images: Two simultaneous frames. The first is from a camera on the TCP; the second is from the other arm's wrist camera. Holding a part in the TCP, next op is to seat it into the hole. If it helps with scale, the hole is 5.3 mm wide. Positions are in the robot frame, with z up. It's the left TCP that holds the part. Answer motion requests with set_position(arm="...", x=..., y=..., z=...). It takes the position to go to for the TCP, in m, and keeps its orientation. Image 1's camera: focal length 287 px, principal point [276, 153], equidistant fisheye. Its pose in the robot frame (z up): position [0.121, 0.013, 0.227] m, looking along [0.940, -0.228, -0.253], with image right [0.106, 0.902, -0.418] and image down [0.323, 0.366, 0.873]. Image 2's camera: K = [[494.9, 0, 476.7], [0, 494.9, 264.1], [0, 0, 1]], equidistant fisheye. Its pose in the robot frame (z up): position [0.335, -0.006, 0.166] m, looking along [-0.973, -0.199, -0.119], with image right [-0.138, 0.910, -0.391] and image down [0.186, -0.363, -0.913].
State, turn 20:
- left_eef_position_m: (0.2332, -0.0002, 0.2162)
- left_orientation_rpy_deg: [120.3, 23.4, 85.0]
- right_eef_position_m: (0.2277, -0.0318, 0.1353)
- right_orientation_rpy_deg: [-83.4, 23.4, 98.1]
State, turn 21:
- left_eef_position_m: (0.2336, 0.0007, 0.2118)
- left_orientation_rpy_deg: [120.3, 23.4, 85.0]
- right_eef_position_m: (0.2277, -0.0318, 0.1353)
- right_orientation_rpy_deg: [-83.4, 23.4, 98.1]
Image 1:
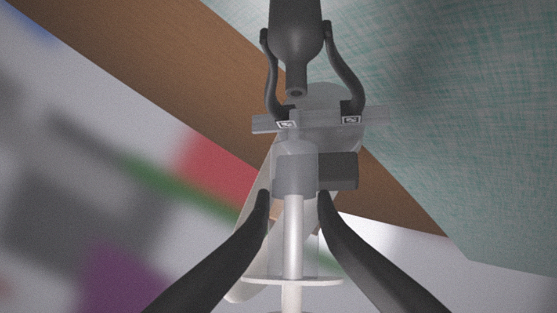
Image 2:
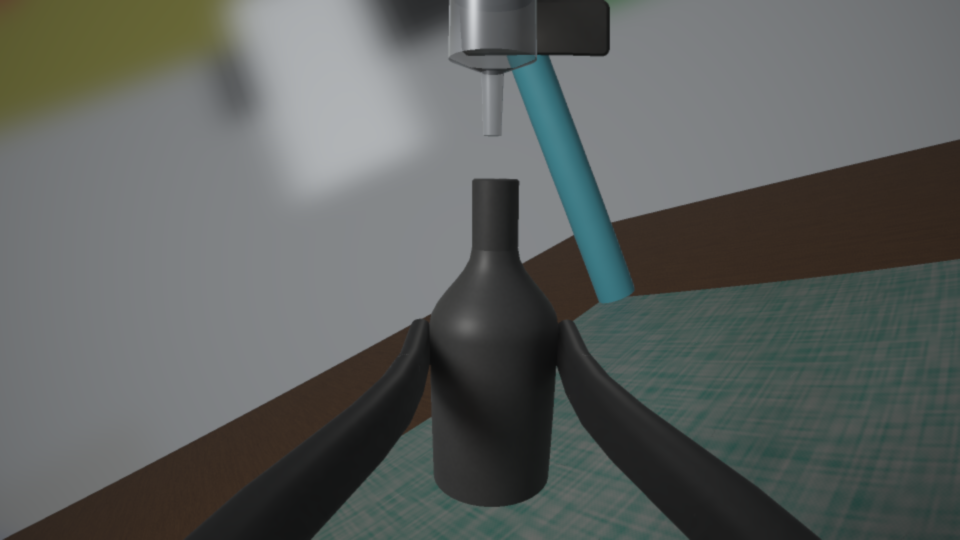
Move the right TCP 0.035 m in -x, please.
set_position(arm="right", x=0.1927, y=-0.0318, z=0.1353)
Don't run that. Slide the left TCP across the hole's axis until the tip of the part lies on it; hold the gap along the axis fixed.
set_position(arm="left", x=0.2344, y=0.0015, z=0.2114)
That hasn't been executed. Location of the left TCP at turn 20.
(0.2332, -0.0002, 0.2162)
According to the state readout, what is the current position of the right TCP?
(0.2277, -0.0318, 0.1353)
